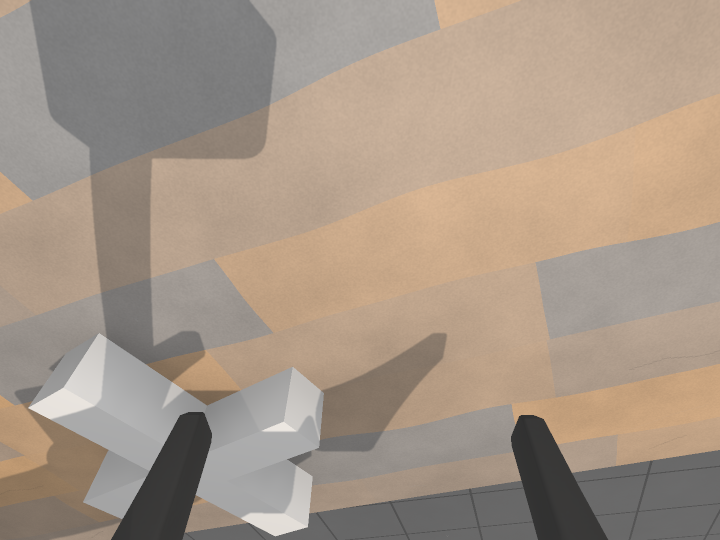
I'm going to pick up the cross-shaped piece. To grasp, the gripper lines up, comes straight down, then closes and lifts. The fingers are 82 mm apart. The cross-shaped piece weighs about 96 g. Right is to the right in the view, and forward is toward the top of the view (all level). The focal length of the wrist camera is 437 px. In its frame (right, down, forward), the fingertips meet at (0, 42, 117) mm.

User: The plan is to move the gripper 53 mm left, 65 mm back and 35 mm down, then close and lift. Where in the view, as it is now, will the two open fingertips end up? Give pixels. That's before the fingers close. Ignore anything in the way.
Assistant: (140, 435) and (333, 437)

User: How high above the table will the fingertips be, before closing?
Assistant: 9 mm

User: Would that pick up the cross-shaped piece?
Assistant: Yes.

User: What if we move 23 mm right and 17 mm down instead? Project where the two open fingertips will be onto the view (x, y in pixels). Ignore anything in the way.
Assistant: (300, 374) and (576, 377)

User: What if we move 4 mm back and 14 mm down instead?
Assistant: (224, 389) and (499, 392)

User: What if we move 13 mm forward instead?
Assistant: (197, 394) and (526, 397)

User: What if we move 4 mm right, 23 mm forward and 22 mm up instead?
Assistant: (170, 458) and (589, 463)

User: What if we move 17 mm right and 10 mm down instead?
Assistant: (279, 392) and (566, 394)

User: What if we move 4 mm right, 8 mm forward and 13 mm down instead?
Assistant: (230, 365) and (524, 368)
